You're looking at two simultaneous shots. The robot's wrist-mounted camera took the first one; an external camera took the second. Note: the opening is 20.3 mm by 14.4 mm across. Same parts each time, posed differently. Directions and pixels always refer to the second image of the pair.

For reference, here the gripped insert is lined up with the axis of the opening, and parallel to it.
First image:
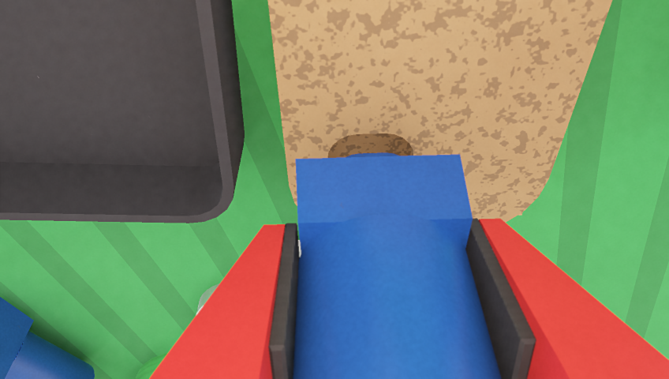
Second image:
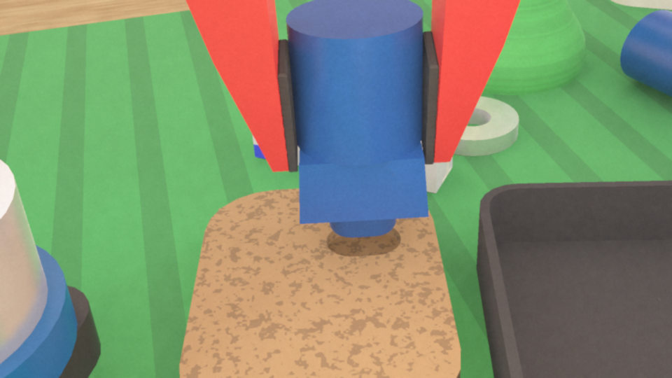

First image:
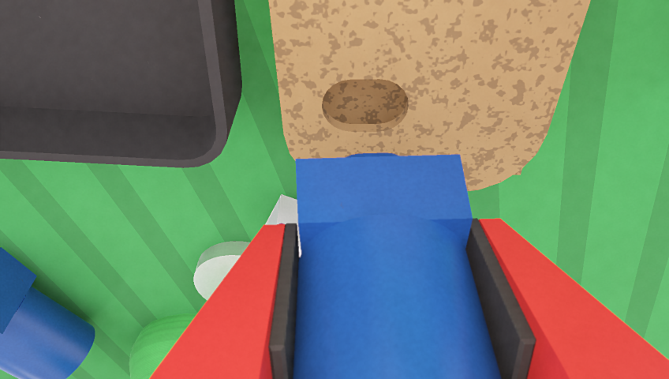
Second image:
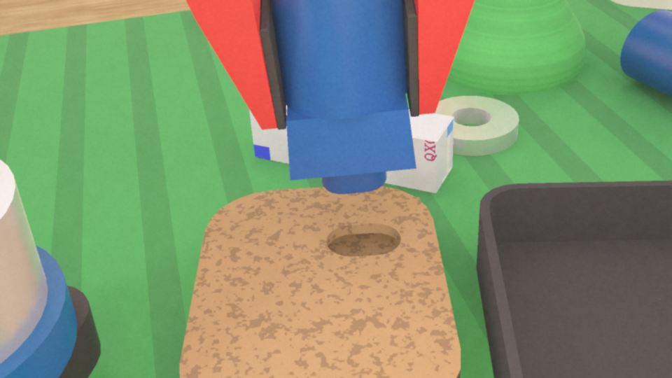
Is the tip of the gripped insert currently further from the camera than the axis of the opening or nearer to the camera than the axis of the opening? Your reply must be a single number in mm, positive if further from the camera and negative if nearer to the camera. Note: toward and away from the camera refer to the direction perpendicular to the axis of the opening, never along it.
9.5

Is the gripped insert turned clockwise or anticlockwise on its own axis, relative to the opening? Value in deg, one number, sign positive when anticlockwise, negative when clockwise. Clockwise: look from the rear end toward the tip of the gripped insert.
0

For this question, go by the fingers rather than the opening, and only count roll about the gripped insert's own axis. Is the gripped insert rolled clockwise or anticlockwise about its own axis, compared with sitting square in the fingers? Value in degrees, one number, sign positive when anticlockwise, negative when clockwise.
0

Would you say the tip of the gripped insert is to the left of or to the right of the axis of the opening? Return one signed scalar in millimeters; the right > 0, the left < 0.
-1.8

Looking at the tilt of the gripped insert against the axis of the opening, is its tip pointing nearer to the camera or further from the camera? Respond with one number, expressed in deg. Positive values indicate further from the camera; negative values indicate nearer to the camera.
0

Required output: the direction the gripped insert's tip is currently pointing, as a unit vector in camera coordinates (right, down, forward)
[0.09, 0.84, 0.54]

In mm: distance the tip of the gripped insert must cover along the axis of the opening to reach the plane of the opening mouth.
12.7 mm
